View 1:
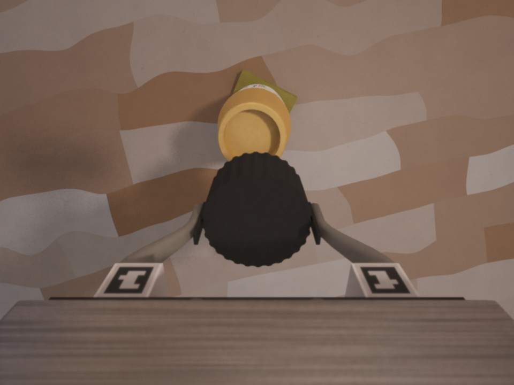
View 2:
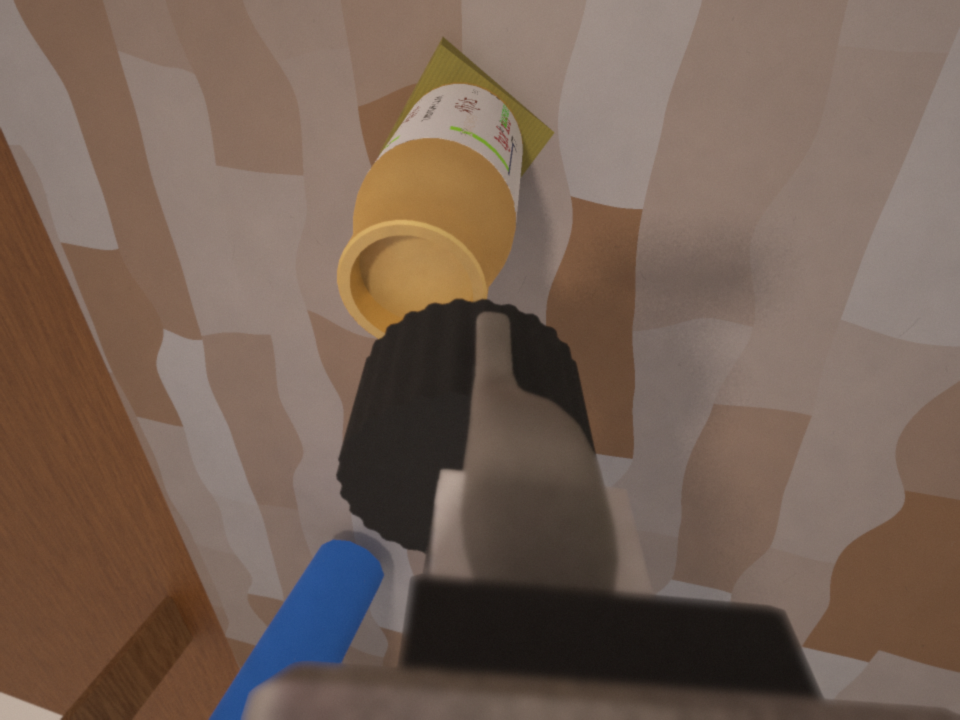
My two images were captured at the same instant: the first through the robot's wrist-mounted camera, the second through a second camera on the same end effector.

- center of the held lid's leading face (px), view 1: (256, 195)
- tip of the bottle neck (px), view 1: (251, 138)
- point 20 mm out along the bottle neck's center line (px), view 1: (250, 145)
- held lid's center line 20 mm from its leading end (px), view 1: (256, 213)
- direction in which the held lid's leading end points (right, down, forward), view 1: [0.00, -0.46, 0.89]
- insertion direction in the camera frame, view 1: [0.03, -0.38, 0.92]
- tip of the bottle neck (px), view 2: (411, 292)
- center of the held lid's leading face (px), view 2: (471, 389)
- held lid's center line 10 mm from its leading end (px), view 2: (470, 417)
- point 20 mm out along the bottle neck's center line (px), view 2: (398, 329)
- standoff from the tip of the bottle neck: 45 mm
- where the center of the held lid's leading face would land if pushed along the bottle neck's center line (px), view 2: (485, 293)
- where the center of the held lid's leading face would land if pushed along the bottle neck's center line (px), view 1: (258, 171)
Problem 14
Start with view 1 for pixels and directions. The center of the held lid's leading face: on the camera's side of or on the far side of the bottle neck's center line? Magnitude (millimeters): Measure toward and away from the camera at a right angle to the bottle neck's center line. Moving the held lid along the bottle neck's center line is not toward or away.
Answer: 23 mm to the far side
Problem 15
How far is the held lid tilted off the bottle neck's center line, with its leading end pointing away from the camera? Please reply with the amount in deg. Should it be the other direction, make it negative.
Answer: -4
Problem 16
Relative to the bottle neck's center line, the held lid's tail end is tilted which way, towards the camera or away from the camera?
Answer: away
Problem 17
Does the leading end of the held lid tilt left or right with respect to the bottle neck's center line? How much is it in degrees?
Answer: 2° left
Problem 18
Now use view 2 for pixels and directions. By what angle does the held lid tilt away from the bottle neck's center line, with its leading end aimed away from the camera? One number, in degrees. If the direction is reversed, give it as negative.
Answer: 2
